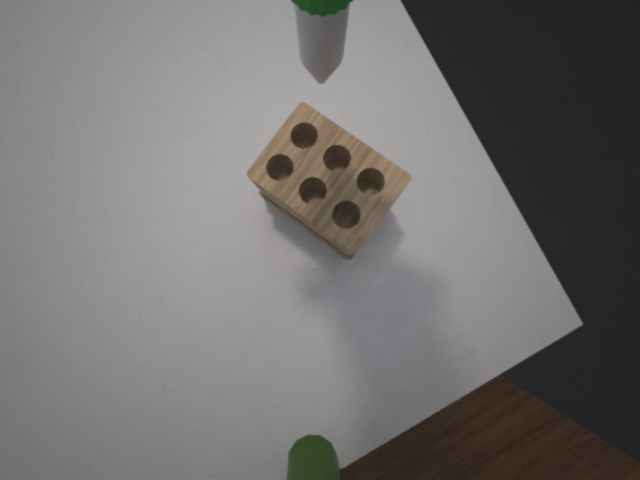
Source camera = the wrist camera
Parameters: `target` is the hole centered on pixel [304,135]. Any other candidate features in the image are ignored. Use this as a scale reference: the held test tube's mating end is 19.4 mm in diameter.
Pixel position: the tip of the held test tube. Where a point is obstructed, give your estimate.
(321, 79)

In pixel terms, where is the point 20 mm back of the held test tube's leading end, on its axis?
(321, 47)

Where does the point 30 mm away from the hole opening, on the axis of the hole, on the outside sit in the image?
(299, 111)

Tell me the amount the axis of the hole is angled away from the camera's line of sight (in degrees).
29

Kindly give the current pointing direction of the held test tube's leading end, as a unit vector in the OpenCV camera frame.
[0.00, 0.01, 1.00]

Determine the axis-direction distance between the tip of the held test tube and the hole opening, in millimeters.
64

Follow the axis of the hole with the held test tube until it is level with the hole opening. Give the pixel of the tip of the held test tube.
(323, 141)

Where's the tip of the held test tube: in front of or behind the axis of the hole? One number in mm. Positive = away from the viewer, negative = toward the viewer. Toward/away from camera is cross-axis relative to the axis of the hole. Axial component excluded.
-7

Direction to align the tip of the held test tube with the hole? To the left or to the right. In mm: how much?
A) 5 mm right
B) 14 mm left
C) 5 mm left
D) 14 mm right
B

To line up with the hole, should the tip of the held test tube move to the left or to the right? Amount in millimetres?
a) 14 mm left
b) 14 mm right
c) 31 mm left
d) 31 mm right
a

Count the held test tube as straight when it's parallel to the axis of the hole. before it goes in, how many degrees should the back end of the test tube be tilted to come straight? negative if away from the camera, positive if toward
-5°

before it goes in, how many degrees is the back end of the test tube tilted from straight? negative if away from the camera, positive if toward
+5°
